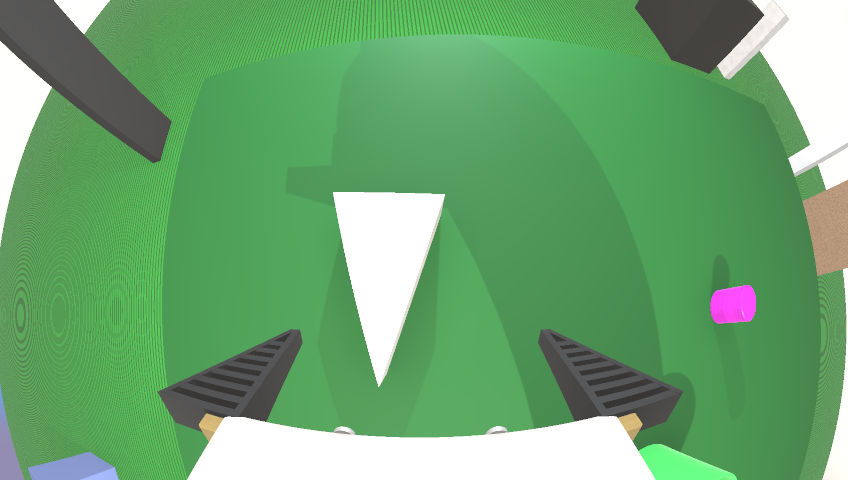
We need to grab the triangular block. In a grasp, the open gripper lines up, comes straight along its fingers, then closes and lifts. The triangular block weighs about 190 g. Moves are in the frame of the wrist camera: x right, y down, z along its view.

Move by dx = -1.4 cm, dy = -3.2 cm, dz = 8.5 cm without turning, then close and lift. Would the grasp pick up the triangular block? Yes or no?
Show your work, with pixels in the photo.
Open fingertips: (328, 253) and (476, 253)
Their height above the table: 3.2 cm
Way in: clear.
The fingers overlap it by 1.6 cm from their tips.
Width at the pads: 5.4 cm
Once gripped, the pads press on it about 15° from head-on.
Weight: about 190 g
Center of mass: (387, 260)
The pads can hold that.
Answer: Yes
